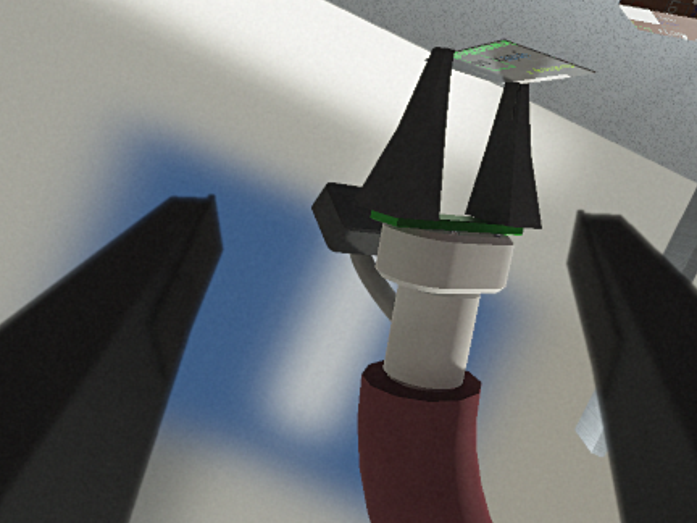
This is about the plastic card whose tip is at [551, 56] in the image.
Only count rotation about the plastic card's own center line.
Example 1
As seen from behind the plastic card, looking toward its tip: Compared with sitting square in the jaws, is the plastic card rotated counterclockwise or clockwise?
counterclockwise

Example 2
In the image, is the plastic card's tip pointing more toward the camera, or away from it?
toward

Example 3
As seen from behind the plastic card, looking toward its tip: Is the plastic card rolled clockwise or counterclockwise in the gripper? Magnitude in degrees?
counterclockwise, 5.6°
